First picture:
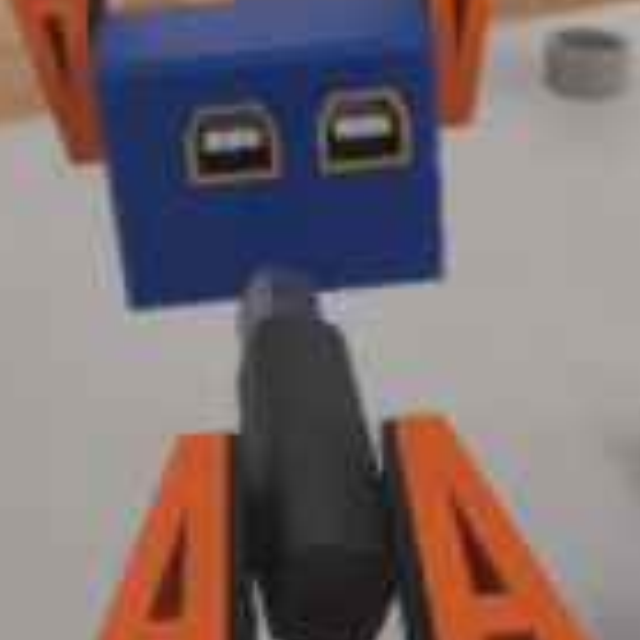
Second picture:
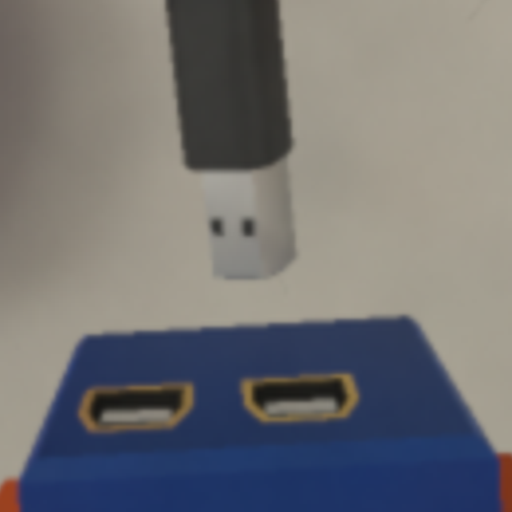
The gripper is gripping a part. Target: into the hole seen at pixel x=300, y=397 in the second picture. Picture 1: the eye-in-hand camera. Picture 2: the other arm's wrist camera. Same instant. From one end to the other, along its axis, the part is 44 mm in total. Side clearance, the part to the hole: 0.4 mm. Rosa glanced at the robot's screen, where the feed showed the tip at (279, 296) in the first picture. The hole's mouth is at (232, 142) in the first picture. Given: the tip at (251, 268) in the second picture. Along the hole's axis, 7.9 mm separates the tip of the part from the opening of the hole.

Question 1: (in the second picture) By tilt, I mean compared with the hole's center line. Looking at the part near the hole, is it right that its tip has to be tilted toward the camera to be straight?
Yes

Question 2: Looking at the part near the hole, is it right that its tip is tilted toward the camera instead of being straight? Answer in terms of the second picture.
No

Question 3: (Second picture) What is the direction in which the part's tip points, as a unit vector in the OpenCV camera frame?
[0.11, 0.99, 0.12]

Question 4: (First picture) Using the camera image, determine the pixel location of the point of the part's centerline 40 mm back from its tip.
(326, 565)

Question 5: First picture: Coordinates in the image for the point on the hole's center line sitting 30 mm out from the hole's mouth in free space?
(240, 295)

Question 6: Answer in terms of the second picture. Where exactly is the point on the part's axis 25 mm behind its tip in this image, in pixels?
(226, 38)

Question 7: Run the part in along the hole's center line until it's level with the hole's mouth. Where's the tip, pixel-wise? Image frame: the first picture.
(275, 257)

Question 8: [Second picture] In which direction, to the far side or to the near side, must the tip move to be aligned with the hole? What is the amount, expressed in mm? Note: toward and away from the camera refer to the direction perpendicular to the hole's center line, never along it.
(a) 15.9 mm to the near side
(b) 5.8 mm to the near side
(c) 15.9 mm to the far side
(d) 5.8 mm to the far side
a

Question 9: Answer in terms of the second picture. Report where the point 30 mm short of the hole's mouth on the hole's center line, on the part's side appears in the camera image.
(279, 73)

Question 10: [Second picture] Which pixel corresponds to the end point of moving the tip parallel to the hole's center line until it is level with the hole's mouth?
(255, 340)

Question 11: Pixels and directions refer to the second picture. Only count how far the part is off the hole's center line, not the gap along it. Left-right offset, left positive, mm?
4.0 mm

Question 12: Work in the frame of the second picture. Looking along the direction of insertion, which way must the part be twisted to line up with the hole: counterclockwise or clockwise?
counterclockwise

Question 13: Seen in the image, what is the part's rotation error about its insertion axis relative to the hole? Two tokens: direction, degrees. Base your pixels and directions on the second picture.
clockwise 23

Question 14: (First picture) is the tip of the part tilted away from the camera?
yes

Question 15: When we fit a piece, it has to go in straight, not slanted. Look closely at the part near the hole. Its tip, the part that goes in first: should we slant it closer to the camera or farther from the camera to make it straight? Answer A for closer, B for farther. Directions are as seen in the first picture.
A

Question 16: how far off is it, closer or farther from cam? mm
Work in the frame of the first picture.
farther, 16.0 mm

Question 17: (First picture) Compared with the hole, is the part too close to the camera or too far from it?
Too far
